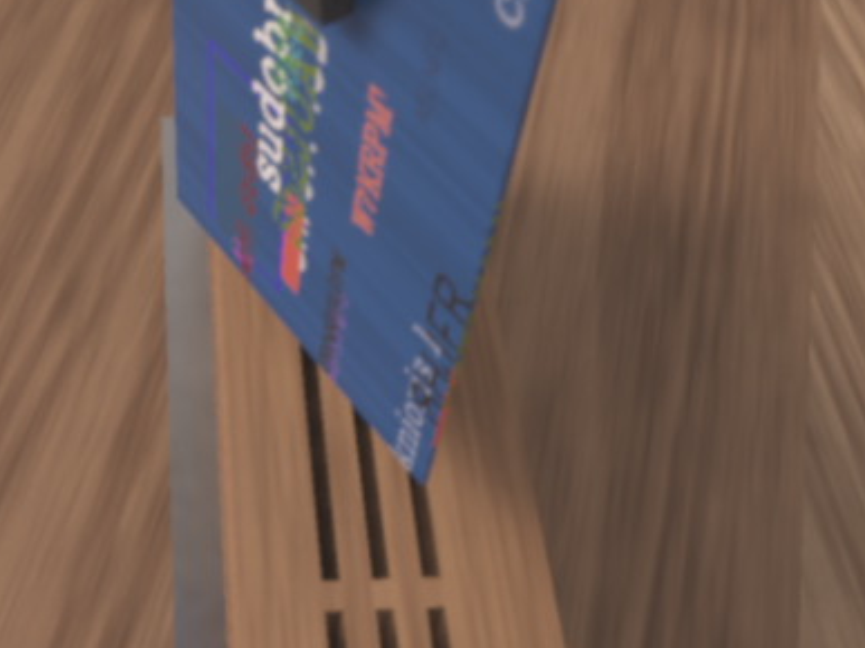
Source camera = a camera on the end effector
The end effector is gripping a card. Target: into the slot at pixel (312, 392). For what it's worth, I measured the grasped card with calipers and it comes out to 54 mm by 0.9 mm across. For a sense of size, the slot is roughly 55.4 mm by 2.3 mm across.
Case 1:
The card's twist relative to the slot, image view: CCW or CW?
CCW
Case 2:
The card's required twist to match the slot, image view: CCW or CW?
CW
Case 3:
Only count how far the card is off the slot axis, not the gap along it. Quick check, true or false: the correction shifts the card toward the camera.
True
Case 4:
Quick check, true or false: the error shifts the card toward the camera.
False
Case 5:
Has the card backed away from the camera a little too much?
Yes
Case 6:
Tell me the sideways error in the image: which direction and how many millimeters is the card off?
Left, 3.4 mm
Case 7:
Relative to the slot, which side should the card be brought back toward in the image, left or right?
Right
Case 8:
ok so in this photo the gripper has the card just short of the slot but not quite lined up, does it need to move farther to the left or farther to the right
farther to the right
